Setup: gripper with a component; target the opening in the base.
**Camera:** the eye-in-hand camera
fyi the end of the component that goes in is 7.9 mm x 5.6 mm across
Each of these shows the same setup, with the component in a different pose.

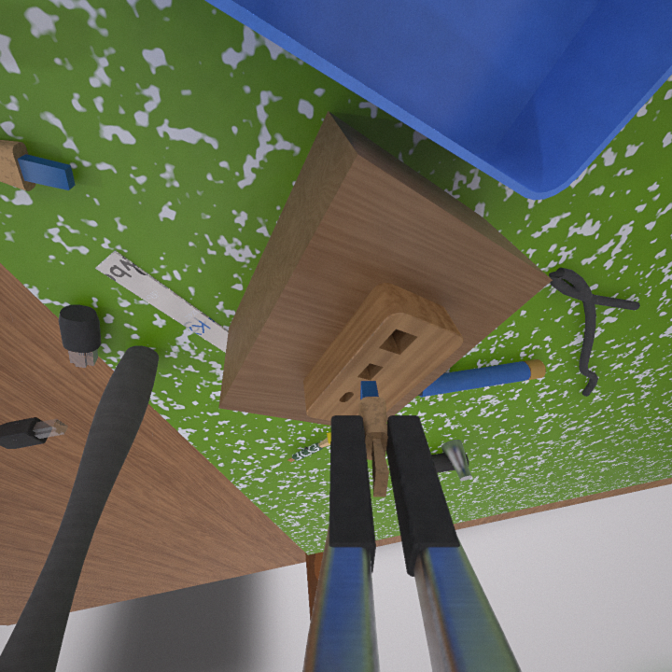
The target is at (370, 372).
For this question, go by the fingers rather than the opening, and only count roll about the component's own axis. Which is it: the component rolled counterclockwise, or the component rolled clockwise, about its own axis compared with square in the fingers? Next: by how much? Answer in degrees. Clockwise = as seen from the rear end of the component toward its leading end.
0 degrees
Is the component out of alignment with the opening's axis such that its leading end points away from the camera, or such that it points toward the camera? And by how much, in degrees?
Away, 17 degrees
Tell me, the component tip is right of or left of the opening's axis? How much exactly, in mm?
Left, 2.6 mm
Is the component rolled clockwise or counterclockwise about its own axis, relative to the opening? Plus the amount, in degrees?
Counterclockwise, 29 degrees
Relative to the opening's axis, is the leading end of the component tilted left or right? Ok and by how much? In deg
Right, 5 degrees

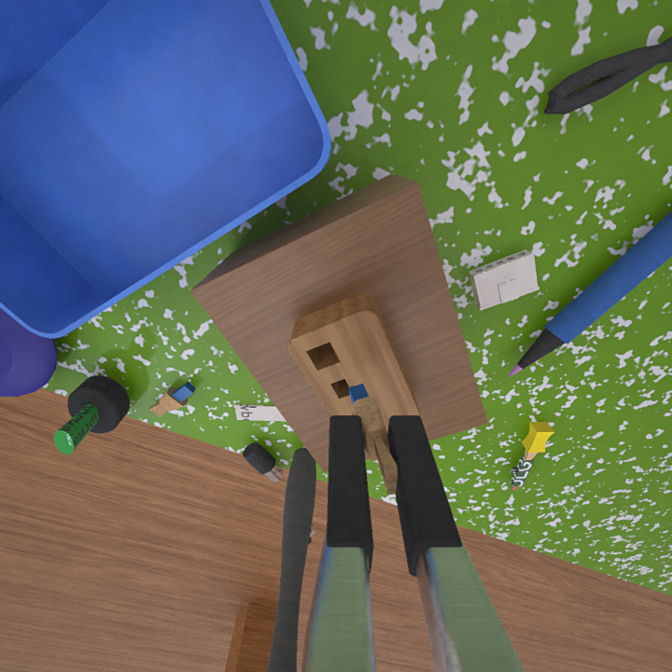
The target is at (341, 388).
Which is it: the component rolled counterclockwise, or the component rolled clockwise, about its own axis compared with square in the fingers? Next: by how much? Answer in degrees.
Counterclockwise, 10 degrees
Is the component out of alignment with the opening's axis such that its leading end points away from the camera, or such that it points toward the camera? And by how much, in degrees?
Away, 4 degrees
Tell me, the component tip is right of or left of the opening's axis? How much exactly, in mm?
Right, 6.1 mm
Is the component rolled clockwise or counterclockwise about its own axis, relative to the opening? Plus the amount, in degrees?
Clockwise, 15 degrees
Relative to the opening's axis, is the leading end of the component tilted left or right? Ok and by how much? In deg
Left, 10 degrees
